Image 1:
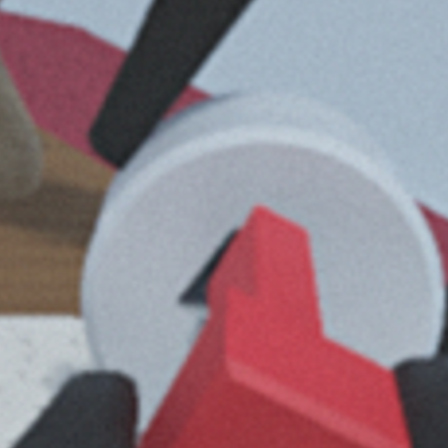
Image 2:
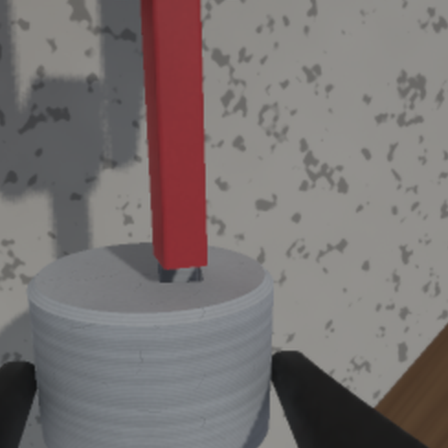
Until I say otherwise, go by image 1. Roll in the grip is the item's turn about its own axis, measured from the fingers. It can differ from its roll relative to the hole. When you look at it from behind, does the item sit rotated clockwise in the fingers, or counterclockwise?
clockwise

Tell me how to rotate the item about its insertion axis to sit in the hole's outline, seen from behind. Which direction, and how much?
Clockwise, 9 degrees

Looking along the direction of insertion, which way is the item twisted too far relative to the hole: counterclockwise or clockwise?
counterclockwise

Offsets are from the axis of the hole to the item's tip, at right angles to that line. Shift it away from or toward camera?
Away

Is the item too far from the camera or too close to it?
Too close to the camera, by 3.6 mm.

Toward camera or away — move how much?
3.6 mm away from the camera.

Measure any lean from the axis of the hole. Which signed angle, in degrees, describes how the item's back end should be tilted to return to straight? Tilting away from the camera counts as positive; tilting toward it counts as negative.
-3°

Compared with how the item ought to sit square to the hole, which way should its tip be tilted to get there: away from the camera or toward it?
Away from the camera

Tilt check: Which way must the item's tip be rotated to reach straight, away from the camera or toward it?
The tip must be rotated 3° away from the camera.

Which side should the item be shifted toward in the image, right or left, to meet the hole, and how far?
Left, 3.5 mm
